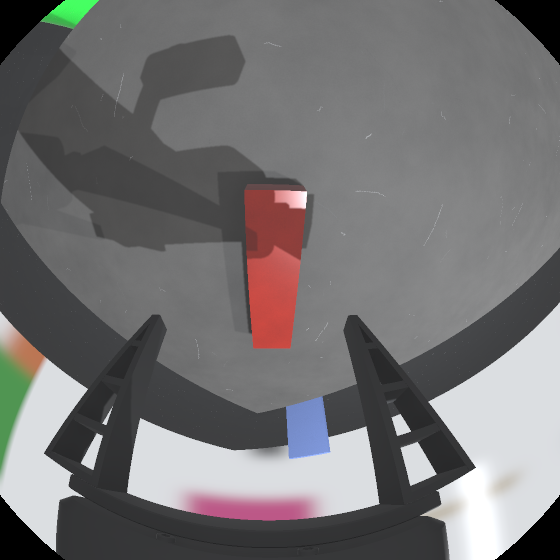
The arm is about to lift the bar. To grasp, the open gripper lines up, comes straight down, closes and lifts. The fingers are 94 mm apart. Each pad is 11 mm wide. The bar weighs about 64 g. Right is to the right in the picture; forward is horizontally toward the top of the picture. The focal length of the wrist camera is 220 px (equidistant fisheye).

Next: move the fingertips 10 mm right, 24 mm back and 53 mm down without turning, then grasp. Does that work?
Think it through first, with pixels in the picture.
Open fingertips: (210, 292) and (334, 291)
Their height above the table: 7 mm
Way in: clear.
The fingers overlap it by 8 mm from their tips.
Width at the pads: 32 mm
Once gripped, the pads press on it head-on.
Weight: about 64 g
Center of mass: (273, 283), 9 mm horizontally from the middle of where it's gripped
The pads can hold that.
Answer: Yes

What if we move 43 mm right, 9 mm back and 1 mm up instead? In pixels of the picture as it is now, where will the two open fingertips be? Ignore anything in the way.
(244, 336) and (409, 328)

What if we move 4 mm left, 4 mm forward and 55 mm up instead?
(115, 415) and (368, 428)
